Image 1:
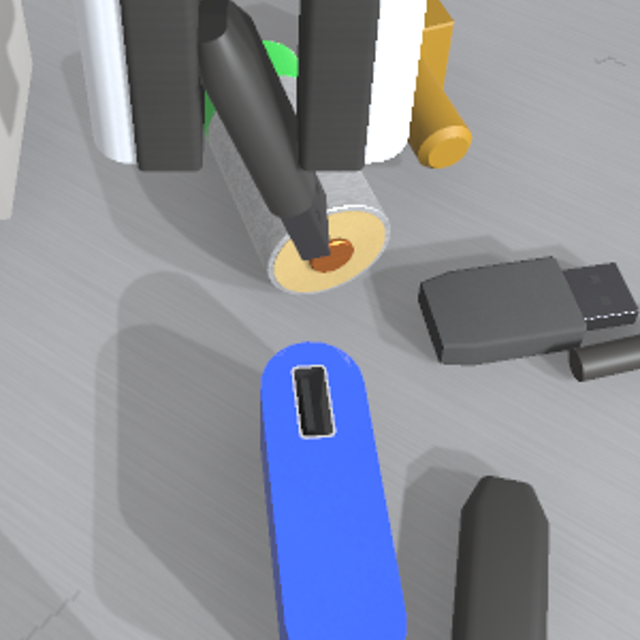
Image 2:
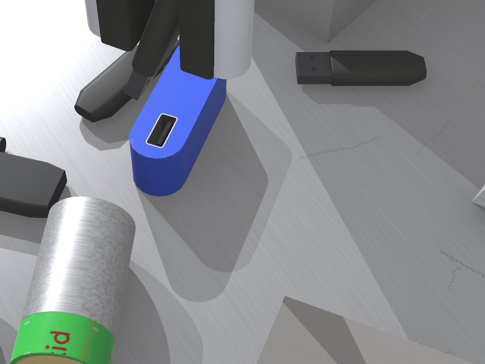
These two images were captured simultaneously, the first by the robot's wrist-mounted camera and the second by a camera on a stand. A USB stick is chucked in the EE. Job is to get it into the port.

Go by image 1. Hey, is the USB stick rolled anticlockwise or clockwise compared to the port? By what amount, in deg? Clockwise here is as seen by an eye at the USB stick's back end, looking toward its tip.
Clockwise, 5 deg
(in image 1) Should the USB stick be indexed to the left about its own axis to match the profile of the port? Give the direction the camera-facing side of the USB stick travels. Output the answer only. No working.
No
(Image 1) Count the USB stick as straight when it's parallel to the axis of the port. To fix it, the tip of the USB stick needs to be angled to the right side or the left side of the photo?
It needs to be angled to the left side.
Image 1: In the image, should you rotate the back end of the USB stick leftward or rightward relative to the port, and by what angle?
Rightward, 19°
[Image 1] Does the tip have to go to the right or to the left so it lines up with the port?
Right
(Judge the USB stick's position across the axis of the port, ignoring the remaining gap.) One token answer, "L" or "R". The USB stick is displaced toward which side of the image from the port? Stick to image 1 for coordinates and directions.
L
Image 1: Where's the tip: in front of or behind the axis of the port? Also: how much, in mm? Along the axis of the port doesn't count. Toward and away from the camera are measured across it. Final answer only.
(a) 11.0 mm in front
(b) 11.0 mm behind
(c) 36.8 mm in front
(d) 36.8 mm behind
b
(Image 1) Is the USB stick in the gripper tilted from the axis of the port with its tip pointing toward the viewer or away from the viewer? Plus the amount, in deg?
Away, 3 deg
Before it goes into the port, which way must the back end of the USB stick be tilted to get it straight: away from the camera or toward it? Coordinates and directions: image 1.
The back end must be tilted 3° away from the camera.
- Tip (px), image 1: [314, 227]
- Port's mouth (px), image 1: [313, 400]
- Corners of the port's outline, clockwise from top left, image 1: [293, 368], [323, 366], [333, 434], [302, 437]
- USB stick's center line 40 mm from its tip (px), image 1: [226, 49]
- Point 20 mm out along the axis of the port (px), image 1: [317, 333]
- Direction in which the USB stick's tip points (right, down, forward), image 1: [0.33, 0.67, 0.66]
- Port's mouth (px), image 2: [161, 130]
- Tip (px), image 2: [140, 82]
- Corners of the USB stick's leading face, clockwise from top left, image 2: [143, 64], [157, 73], [137, 101], [123, 92]
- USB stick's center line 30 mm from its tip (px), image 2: [169, 15]
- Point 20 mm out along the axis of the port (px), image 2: [159, 86]
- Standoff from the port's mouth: 32.2 mm
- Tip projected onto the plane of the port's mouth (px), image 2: [146, 155]
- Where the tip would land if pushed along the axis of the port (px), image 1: [308, 343]
